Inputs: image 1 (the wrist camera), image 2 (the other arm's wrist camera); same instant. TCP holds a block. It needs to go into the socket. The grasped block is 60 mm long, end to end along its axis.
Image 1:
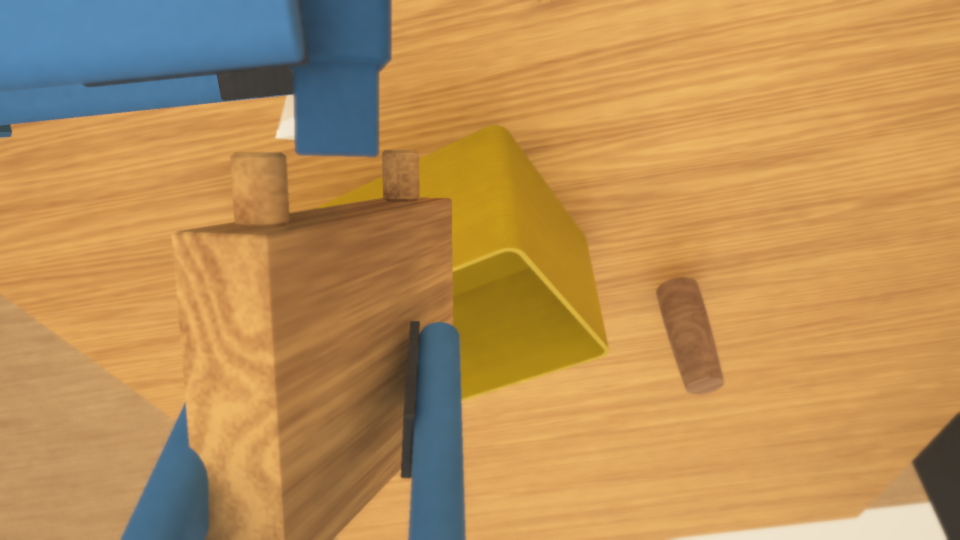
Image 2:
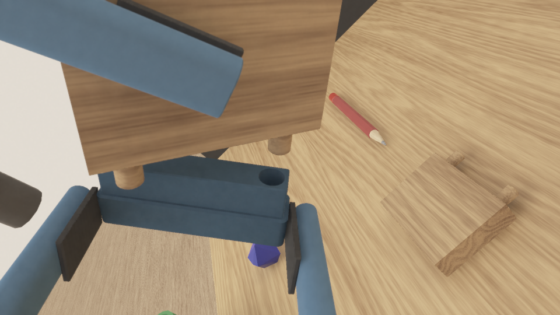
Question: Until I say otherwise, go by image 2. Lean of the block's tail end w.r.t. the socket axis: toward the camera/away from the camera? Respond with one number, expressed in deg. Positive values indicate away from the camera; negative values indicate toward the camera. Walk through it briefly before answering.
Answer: Leading end at (210,164)
30 mm back along its center line: (208,72)
If it were straight, that would be at (210,74)
The difference has a component of 1.8 px away from the camera
At about 1.78 px/mm, that's 1.8 / 1.78 = 1.0 mm
Its tail end leans asin(1.0 / 30) = 2° that way, so its leading end points toward the camera
Answer: 2

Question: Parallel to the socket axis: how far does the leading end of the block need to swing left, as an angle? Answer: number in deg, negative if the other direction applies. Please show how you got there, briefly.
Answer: Leading end at (210,164)
30 mm back along its center line: (208,72)
If it were straight, that would be at (210,74)
The difference has a component of 2.2 px left
At about 3.96 px/mm, that's 2.2 / 3.96 = 0.6 mm
Its tail end leans asin(0.6 / 30) = 1° that way, so its leading end points right
Answer: 1

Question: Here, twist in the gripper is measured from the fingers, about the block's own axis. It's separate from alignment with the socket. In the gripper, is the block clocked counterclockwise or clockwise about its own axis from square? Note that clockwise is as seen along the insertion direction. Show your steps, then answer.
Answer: Across its leading end, its midline runs from (116,185) to (288,147)
Square in the fingers, that would run from (119,161) to (298,167)
So it's rolled about 23° counterclockwise
Answer: Counterclockwise

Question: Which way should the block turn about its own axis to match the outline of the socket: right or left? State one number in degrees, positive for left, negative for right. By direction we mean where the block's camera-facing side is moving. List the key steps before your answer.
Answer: Across its leading end, its midline runs from (116,185) to (288,147)
Matched to the socket, that would run from (123,154) to (298,175)
So it's rolled about 31° right
Answer: 31

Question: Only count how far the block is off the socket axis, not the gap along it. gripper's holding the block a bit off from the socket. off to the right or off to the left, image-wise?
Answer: to the right

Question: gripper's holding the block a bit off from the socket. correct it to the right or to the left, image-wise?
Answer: to the left
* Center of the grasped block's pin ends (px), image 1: (342,151)
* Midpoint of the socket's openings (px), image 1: (335,149)
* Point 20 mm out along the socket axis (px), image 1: (336,267)
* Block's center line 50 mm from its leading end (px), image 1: (352,424)
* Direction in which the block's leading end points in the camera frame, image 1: [0.00, -0.98, -0.18]
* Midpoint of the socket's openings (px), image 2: (195,166)
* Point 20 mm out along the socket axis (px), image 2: (193,109)
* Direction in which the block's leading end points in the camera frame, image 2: [-0.08, 0.81, 0.58]
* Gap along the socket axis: 0.4 mm
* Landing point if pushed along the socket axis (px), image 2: (210,165)
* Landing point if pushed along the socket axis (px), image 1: (342,148)
